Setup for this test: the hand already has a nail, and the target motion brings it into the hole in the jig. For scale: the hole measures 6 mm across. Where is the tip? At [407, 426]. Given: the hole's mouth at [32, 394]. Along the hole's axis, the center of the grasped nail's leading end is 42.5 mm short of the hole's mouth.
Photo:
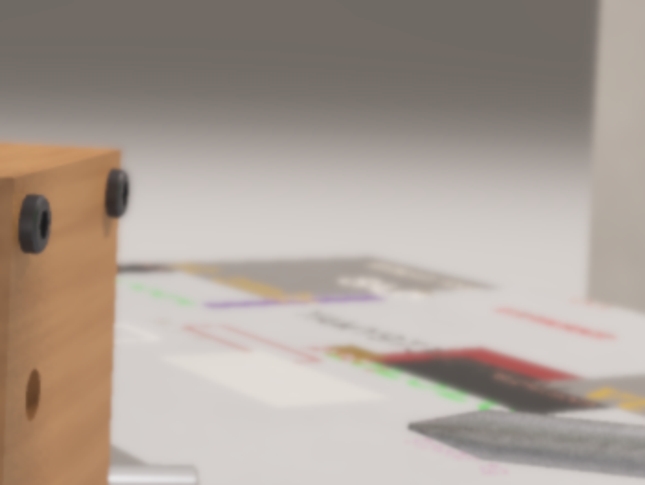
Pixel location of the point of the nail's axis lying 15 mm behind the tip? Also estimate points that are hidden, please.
[547, 441]
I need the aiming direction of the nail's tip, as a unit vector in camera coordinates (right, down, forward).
[-0.96, -0.06, 0.28]
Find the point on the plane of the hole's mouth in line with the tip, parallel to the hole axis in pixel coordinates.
[32, 395]
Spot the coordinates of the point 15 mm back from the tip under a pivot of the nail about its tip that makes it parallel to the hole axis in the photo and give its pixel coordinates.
[547, 437]
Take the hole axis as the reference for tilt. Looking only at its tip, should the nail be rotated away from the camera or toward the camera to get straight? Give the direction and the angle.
Toward the camera, 6°
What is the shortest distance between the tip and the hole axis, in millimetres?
0.1
